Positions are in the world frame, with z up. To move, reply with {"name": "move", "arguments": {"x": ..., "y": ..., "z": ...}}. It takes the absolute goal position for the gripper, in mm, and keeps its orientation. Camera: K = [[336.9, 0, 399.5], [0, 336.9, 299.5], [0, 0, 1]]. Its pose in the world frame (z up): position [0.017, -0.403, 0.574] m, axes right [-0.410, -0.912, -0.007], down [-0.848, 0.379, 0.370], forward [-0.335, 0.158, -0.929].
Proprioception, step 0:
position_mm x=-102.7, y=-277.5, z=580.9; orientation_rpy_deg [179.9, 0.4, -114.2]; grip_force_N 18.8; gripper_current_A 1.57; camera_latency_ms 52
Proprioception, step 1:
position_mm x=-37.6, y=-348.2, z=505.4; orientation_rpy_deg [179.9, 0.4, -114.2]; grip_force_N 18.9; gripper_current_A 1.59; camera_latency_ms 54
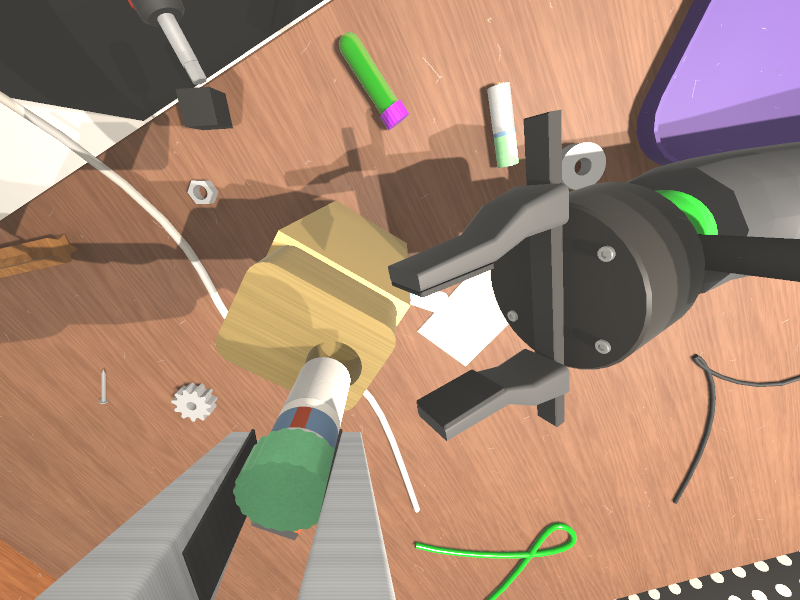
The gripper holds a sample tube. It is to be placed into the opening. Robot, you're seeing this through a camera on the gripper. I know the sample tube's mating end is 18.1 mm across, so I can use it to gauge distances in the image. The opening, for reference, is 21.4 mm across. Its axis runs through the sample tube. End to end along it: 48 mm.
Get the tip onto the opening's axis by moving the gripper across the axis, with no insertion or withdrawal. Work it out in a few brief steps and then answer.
Now at x=-37.6, y=-348.2, z=505.4
Move by x=-0.7, y=-1.3, z=0.0
x: -37.6 - 0.7 = -38.3
y: -348.2 - 1.3 = -349.5
z: 505.4 + 0.0 = 505.4
Answer: {"name": "move", "arguments": {"x": -38.3, "y": -349.5, "z": 505.4}}
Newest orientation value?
[179.9, 0.4, -114.2]
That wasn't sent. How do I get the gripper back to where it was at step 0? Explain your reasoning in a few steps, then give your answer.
Now at x=-37.6, y=-348.2, z=505.4
Move by x=-65.1, y=70.7, z=75.5
x: -37.6 - 65.1 = -102.7
y: -348.2 + 70.7 = -277.5
z: 505.4 + 75.5 = 580.9
Answer: {"name": "move", "arguments": {"x": -102.7, "y": -277.5, "z": 580.9}}
